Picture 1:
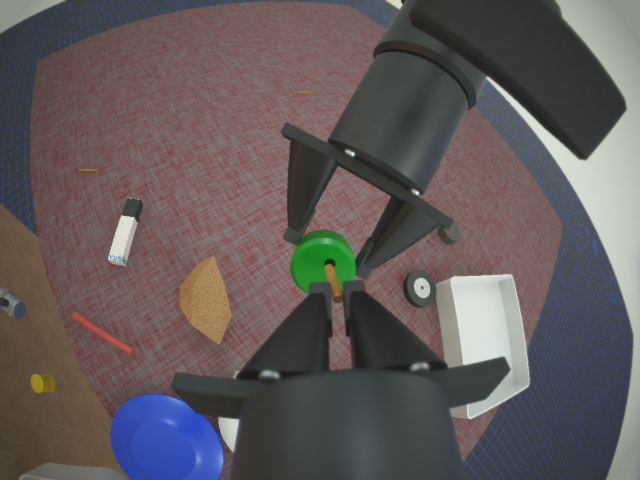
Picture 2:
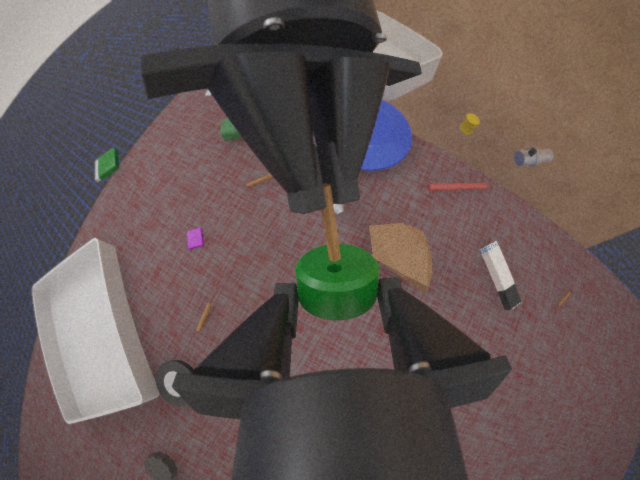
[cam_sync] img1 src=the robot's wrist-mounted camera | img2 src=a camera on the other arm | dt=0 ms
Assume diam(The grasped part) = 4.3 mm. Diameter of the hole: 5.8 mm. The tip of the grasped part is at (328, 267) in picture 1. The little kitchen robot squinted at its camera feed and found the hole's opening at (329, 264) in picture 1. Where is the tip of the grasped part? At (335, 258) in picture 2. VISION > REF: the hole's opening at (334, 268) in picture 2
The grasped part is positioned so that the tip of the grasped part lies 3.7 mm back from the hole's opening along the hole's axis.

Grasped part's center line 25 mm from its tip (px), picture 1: (337, 294)
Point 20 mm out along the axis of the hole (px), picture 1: (330, 283)
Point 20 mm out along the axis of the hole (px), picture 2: (333, 218)
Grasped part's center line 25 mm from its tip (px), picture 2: (325, 196)
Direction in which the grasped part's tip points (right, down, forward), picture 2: [0.15, 0.85, 0.50]
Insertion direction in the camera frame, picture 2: [0.05, 0.89, 0.45]
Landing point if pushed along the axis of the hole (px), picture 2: (335, 267)
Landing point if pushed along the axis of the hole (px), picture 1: (328, 264)
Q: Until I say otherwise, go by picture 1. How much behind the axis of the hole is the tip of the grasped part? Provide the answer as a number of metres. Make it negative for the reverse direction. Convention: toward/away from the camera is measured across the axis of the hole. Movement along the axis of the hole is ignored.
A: 0.0004
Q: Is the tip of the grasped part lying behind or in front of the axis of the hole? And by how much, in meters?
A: Behind, 0.0004 m
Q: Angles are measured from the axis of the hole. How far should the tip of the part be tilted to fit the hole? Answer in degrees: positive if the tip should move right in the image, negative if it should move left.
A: +7°
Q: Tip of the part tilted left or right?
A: Left
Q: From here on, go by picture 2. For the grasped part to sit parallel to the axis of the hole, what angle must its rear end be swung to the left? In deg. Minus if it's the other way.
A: -6
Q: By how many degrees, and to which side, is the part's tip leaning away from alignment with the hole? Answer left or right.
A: 6 degrees, right
